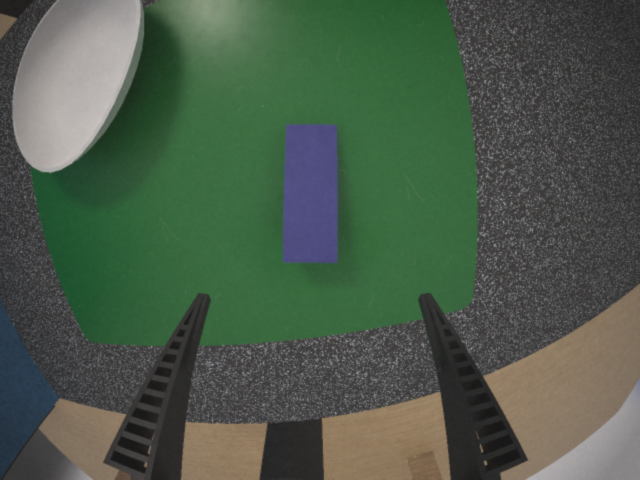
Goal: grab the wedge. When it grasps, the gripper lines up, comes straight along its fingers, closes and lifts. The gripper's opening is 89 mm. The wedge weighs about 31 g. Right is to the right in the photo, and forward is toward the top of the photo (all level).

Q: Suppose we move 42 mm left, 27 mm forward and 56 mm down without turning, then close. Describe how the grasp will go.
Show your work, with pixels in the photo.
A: Open fingertips: (176, 211) and (318, 208)
Their height above the table: 11 mm
Way in: a finger hits the wedge at (322, 226).
Answer: A finger hits the wedge on the way in.
